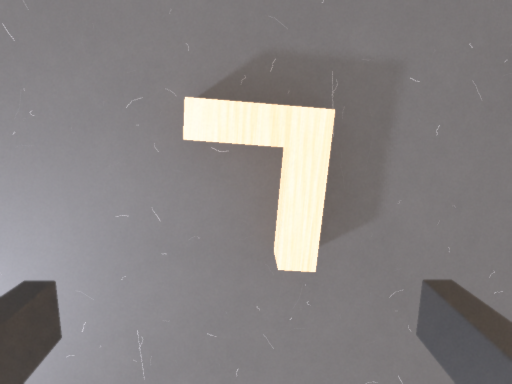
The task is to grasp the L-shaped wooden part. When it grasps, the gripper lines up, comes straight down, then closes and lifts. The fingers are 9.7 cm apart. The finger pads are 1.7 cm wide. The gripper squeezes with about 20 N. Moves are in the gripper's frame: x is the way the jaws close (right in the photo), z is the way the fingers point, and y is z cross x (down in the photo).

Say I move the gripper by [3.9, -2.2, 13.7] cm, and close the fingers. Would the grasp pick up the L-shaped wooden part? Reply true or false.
true

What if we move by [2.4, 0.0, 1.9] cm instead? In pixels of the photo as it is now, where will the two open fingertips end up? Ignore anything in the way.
[164, 277] and [460, 276]
